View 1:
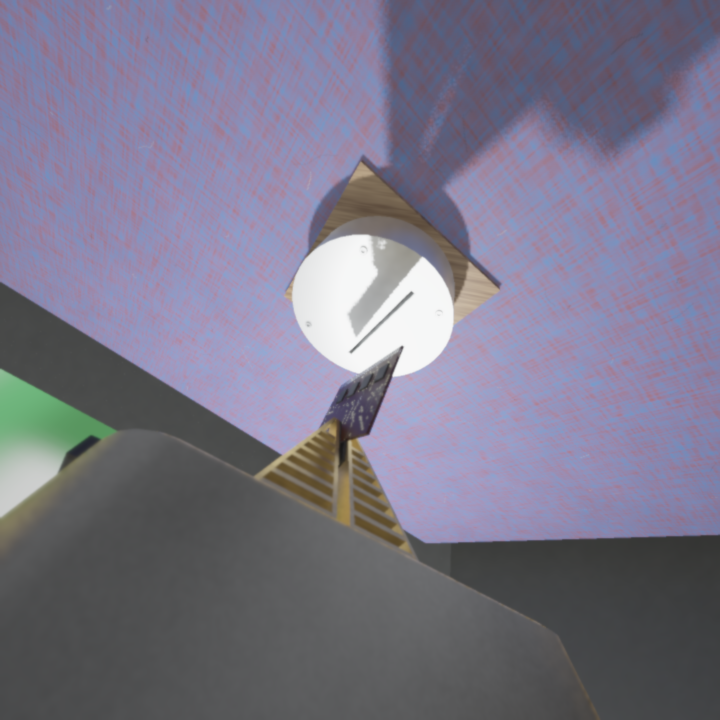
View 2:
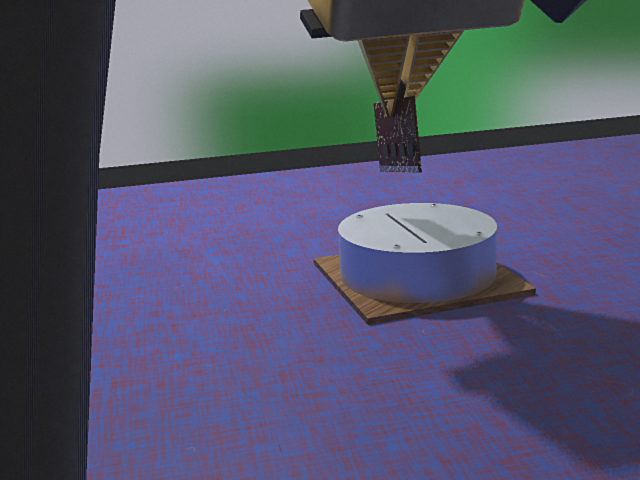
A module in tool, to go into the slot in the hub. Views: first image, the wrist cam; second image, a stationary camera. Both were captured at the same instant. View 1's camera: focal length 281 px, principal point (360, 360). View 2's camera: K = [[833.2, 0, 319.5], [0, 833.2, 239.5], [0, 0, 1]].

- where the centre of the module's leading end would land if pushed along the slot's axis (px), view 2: (401, 227)
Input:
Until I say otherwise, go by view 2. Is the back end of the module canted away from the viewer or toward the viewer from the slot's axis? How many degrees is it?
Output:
away, 11°
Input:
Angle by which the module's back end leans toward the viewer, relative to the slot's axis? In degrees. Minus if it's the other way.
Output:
-11
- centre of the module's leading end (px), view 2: (399, 171)
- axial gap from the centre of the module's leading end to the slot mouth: 37.4 mm
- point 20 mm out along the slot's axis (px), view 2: (404, 197)
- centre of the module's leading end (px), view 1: (367, 369)
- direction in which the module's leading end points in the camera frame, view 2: [0.11, 0.99, 0.12]
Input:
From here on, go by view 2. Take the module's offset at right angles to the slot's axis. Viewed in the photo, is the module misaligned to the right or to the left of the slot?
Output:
Left
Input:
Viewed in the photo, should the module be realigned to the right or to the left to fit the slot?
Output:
Right
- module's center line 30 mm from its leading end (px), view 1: (345, 415)
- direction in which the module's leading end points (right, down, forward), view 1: [0.38, -0.75, 0.55]
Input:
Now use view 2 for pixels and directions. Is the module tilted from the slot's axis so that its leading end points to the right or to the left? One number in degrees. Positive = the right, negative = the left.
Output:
4
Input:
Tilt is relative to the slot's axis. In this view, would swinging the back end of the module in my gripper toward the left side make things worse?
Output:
Yes
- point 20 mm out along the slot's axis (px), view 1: (370, 346)
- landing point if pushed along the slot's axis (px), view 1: (381, 329)
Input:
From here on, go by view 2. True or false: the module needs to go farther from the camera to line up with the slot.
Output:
True
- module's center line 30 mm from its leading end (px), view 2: (395, 124)
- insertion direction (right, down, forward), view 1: [0.26, -0.66, 0.70]
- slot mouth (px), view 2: (405, 227)
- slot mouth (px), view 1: (377, 326)
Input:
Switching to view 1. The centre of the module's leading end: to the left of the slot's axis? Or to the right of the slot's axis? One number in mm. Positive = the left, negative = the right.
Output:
-3.0
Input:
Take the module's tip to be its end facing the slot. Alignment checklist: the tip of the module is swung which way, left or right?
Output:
right
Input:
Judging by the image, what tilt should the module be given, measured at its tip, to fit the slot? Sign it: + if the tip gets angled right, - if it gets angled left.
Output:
-5°
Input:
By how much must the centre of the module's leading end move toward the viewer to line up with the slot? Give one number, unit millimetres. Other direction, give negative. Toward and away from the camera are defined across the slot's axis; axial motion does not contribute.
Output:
0.9
